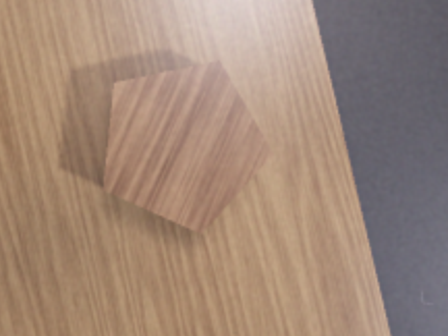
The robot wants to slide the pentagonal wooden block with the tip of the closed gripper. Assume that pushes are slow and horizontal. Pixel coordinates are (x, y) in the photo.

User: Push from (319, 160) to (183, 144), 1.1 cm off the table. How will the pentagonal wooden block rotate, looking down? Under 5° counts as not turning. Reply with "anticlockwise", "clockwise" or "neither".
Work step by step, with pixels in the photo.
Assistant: In the photo, it goes mostly left.
The center of mass is at (181, 145).
The push's line passes through the center of mass.
Pushing left, through the center of mass, slides it with almost no turn.
Answer: neither
